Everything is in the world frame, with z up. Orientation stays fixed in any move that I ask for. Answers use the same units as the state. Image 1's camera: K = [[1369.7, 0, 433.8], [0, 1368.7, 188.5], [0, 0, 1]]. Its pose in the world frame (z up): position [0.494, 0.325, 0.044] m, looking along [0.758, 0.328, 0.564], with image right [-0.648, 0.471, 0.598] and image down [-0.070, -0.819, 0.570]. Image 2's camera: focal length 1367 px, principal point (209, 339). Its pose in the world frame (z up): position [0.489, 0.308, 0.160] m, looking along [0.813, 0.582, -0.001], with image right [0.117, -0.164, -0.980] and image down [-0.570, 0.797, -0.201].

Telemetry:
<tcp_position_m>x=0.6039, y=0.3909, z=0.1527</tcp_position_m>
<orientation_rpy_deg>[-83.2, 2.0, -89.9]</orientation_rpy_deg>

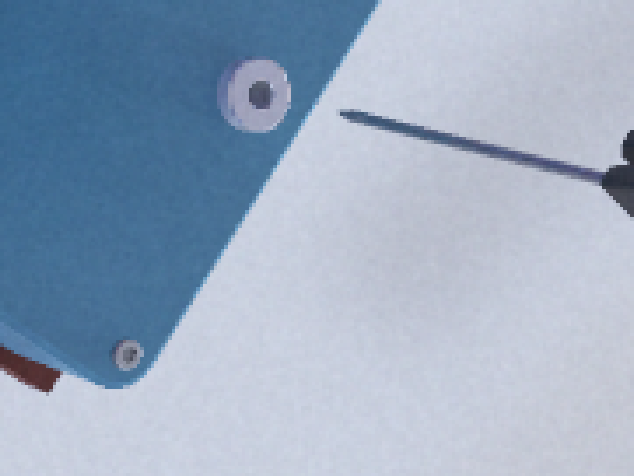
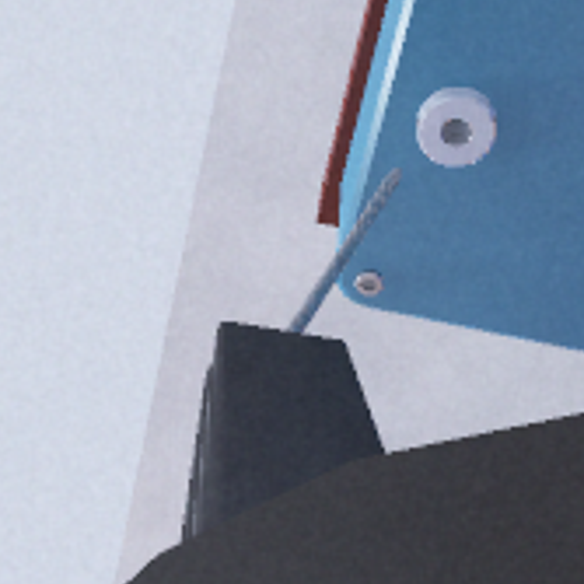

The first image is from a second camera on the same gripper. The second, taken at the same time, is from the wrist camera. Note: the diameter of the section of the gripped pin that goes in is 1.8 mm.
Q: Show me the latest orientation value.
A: [-83.2, 2.0, -89.9]

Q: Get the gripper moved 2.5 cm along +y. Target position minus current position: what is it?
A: x=0.0000, y=0.0250, z=0.0000

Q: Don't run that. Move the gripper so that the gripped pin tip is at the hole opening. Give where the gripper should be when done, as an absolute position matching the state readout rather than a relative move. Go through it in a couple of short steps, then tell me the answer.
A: Now at x=0.6039, y=0.3909, z=0.1527
Move by x=0.0085, y=-0.0026, z=-0.0072
x: 0.6039 + 0.0085 = 0.6124
y: 0.3909 - 0.0026 = 0.3883
z: 0.1527 - 0.0072 = 0.1455
Answer: x=0.6124, y=0.3883, z=0.1455
